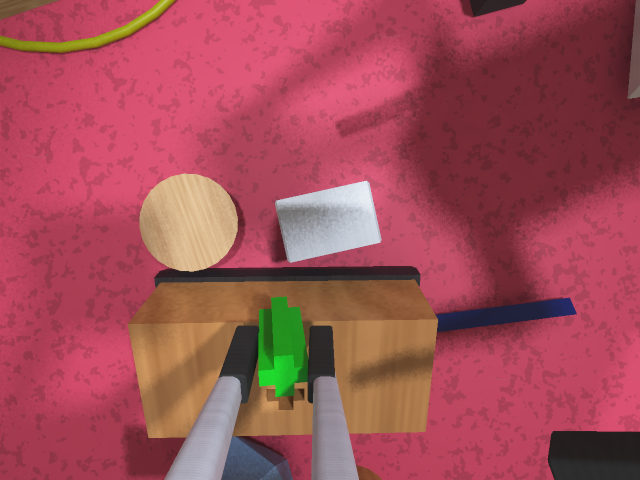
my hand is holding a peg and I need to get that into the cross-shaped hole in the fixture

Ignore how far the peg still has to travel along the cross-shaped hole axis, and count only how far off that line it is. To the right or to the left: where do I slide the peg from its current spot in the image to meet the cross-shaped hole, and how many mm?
To the right, 5.2 mm
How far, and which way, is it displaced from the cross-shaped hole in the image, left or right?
5.2 mm left
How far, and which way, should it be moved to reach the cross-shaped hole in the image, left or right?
5.2 mm right
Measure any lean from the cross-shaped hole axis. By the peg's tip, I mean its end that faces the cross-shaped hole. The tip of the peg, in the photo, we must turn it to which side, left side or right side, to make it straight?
right
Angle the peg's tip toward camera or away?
away
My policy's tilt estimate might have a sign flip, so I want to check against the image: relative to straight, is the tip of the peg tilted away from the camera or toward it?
The tip is tilted toward the camera.
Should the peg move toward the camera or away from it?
away
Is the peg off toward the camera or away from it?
toward
